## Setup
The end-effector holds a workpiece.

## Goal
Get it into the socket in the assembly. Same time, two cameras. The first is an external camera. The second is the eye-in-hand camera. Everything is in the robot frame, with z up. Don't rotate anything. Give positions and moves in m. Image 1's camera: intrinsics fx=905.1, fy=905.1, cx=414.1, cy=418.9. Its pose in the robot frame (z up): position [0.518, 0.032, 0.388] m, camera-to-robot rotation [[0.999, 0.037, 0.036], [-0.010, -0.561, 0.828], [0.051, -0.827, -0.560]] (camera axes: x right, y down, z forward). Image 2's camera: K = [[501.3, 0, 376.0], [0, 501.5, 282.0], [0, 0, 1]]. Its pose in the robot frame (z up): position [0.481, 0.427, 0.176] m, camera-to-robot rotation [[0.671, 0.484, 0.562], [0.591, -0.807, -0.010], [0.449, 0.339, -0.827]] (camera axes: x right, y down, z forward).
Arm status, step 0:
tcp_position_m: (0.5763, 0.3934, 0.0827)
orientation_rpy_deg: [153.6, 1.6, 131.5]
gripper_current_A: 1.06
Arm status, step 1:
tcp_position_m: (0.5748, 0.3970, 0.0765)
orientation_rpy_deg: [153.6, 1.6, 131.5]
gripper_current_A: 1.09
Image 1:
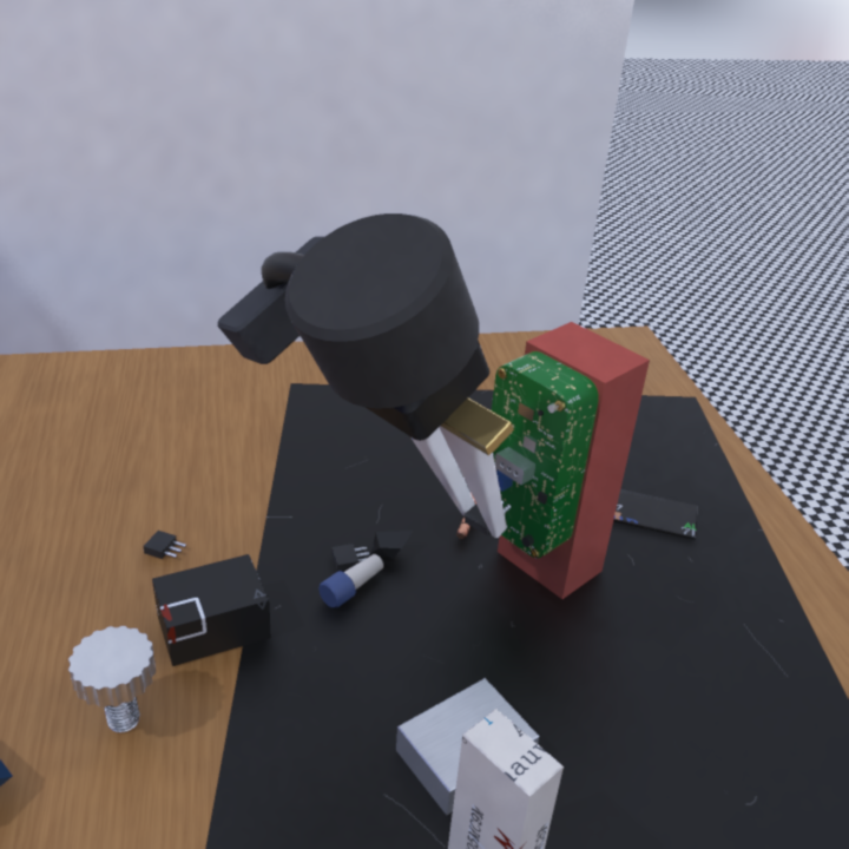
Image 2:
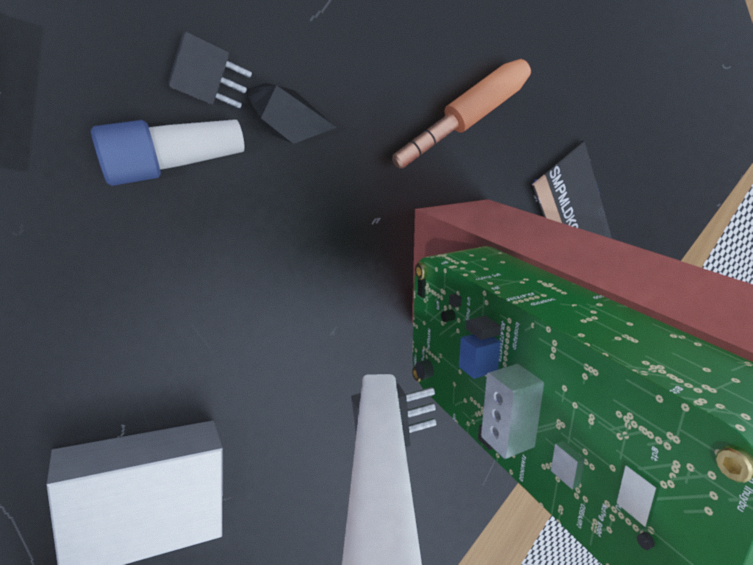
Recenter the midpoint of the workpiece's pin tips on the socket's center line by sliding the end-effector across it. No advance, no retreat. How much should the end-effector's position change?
(-0.0031, 0.0035, 0.0156)

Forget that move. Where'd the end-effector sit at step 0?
(0.5763, 0.3934, 0.0827)
